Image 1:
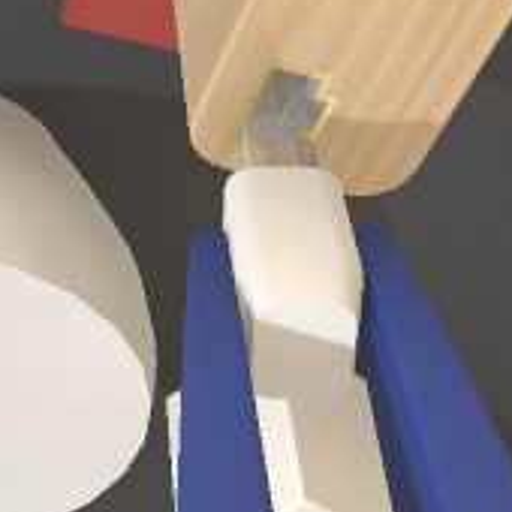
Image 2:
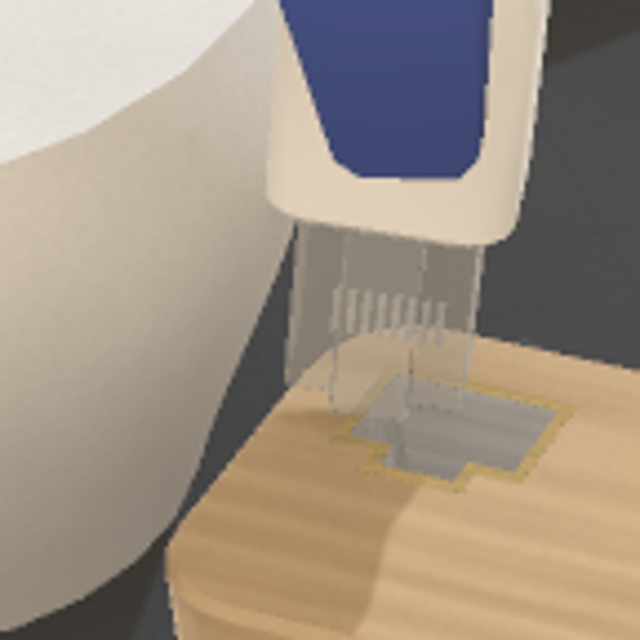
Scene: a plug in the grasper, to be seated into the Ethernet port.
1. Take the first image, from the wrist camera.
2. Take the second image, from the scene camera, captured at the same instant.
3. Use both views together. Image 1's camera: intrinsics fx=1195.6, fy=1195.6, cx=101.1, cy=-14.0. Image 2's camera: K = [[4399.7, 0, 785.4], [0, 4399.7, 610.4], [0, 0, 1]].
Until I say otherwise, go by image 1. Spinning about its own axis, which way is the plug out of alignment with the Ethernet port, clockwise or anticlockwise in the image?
It's out anticlockwise.

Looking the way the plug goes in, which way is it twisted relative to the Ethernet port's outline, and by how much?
Counterclockwise, 18°

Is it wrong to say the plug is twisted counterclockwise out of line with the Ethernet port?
No

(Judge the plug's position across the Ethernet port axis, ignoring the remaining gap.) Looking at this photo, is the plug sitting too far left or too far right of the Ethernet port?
It's sitting too far left.

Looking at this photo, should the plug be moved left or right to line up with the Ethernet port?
It should be moved right.

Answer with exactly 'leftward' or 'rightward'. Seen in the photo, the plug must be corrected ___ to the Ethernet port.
rightward

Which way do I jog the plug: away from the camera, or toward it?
toward

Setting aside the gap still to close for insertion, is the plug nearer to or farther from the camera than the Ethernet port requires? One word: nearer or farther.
farther

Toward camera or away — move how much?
5 mm toward the camera.

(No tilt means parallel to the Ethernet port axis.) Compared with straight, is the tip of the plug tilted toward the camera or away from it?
The tip is tilted 11° away from the camera.
